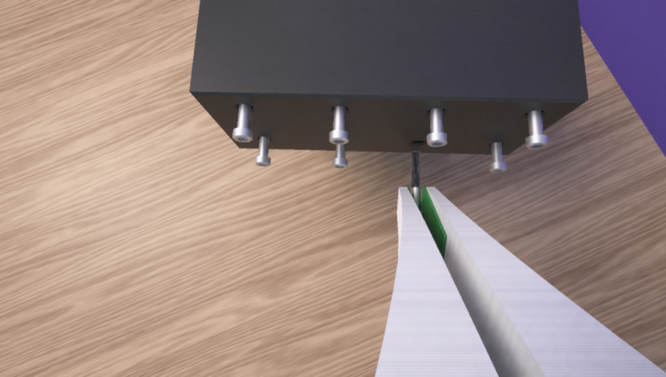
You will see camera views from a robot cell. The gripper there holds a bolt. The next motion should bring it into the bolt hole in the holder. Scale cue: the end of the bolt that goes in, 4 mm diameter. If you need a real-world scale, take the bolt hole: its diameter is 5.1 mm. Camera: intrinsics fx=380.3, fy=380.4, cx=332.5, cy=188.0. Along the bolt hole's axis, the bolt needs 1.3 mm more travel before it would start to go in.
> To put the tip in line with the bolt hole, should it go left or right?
right
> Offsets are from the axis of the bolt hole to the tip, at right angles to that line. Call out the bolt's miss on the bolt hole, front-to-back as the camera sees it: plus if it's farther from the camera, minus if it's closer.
+8 mm
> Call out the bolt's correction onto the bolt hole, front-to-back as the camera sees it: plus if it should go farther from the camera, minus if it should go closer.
-8 mm
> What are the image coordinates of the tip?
(415,152)
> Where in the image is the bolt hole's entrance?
(418,143)
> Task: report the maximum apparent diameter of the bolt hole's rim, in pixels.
13 px
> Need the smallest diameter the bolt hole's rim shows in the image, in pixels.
4 px
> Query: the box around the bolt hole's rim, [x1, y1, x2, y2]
[411, 141, 424, 145]
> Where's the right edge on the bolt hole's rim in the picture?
(424,142)
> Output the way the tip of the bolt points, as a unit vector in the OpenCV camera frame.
[0.03, -0.98, 0.18]
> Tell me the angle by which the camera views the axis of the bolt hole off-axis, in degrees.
71.6°
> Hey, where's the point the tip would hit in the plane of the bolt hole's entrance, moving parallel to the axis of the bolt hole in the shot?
(415,149)
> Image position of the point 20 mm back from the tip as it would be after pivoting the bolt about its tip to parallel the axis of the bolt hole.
(416,198)
